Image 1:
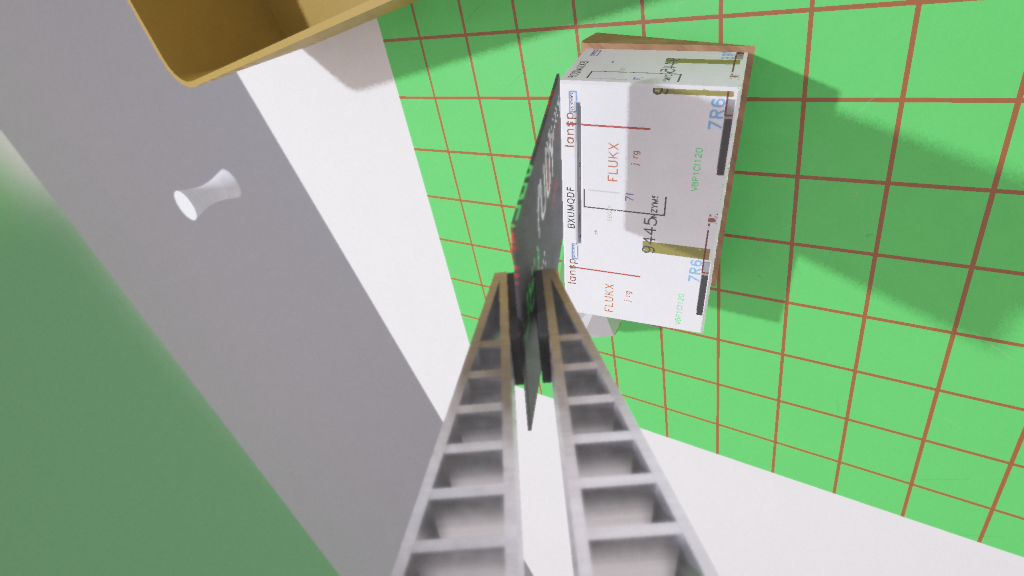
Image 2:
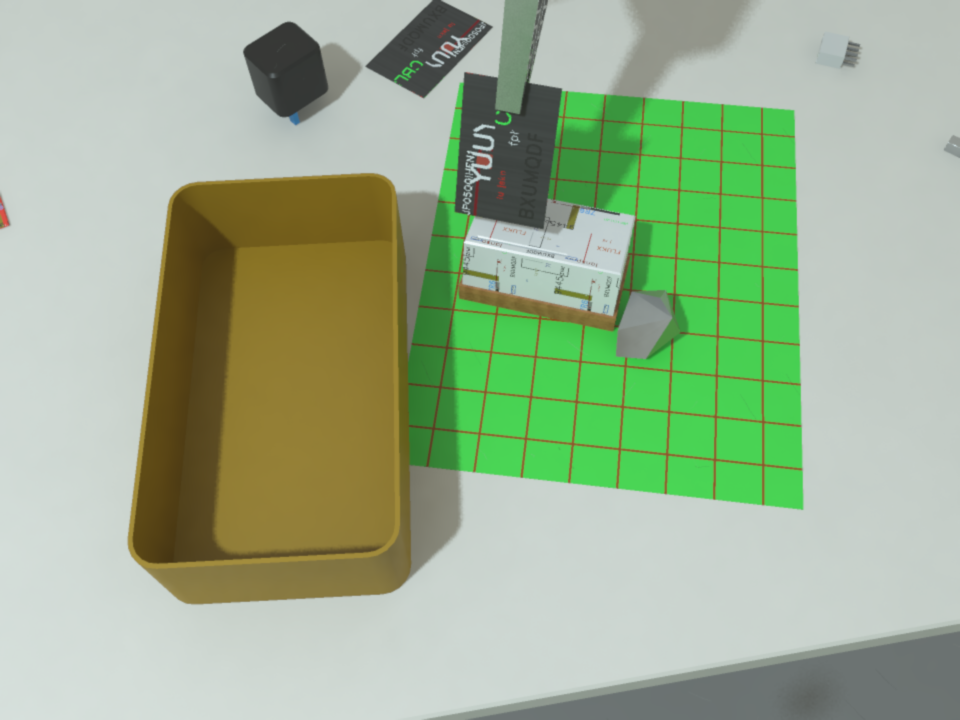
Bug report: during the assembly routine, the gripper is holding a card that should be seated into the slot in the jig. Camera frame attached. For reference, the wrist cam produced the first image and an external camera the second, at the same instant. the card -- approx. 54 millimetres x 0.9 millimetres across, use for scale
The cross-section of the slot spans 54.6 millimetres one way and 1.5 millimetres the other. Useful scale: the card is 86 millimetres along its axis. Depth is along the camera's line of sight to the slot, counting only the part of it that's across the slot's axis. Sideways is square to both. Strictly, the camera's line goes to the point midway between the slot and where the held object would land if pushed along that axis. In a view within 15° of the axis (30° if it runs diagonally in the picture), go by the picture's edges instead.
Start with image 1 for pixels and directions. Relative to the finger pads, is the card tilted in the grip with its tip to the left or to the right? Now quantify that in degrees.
10.6° right
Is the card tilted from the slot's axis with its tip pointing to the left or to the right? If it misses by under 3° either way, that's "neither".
Left
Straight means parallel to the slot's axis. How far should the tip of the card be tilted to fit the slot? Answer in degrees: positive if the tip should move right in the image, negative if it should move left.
+9.5°
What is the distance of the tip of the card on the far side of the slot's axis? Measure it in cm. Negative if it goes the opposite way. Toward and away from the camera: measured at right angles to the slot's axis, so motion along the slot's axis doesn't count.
-1.25
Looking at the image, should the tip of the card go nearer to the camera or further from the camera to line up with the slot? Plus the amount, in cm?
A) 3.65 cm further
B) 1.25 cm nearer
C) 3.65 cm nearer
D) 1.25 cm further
D
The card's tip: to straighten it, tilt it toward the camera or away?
Toward, by 6.3°.
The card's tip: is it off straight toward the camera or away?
Away, by 6.3°.
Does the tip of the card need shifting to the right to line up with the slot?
Yes
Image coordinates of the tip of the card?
[560, 160]
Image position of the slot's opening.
[578, 179]
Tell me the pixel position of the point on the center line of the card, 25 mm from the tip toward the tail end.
[552, 198]
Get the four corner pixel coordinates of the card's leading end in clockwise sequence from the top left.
[556, 78], [559, 78], [563, 230], [560, 230]
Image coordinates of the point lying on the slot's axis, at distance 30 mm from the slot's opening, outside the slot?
[553, 222]
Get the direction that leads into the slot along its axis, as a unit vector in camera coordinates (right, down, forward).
[0.34, -0.59, 0.73]
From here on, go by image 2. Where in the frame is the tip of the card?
[498, 220]
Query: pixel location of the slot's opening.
[521, 246]
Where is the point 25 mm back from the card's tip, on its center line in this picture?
[502, 182]
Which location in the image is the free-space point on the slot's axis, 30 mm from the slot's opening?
[525, 207]
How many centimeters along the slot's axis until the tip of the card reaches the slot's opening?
1.72 cm
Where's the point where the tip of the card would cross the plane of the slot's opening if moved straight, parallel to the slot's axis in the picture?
[497, 242]
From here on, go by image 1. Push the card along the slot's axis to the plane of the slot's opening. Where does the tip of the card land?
[574, 138]
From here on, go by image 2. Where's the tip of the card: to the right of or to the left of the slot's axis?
Left
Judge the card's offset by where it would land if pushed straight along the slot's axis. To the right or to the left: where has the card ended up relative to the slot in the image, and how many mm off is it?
To the left, 15.0 mm
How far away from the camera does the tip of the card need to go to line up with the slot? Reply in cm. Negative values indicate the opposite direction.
-0.15
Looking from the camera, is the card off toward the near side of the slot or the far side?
Far side
